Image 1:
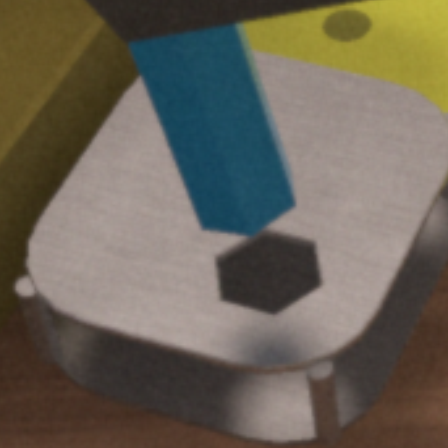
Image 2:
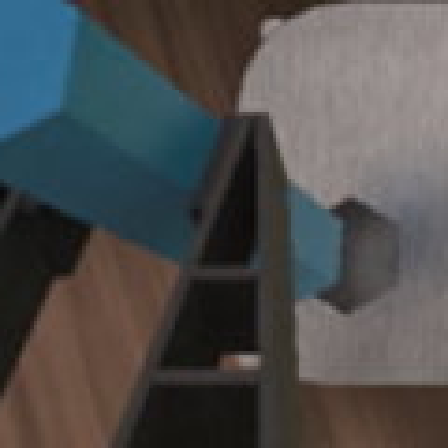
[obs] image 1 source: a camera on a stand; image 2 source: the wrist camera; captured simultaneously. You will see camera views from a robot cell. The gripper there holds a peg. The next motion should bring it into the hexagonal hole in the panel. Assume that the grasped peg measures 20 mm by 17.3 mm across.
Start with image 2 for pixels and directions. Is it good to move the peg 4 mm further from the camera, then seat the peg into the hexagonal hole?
Not yet. That move goes the wrong way. Tilt the peg's rear end 9.0 degrees toward the bottom of the picture, pivoting on its tip. Shift the peg 4 mm nearer to the camera. Then guide it straight in.
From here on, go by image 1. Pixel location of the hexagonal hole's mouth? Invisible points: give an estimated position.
[268, 270]
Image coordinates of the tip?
[246, 199]
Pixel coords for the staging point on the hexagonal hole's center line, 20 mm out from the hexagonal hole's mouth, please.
[256, 196]
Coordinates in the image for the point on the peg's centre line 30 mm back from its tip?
[199, 68]
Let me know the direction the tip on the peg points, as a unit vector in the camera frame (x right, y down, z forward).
[0.22, 0.64, 0.73]
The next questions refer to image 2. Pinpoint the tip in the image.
[288, 252]
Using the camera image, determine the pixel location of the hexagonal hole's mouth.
[346, 255]
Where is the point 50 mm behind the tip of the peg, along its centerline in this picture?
[173, 180]
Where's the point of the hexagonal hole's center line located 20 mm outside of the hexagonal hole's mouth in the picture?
[315, 252]
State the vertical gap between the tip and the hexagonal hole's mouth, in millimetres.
23 mm
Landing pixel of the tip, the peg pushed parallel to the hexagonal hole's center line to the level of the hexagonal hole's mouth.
[326, 255]
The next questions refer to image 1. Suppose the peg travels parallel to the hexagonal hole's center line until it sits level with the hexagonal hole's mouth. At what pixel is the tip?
[260, 284]
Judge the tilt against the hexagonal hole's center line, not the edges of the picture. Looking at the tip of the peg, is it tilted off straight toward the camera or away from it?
Toward
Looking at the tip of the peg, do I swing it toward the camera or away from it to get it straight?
Away
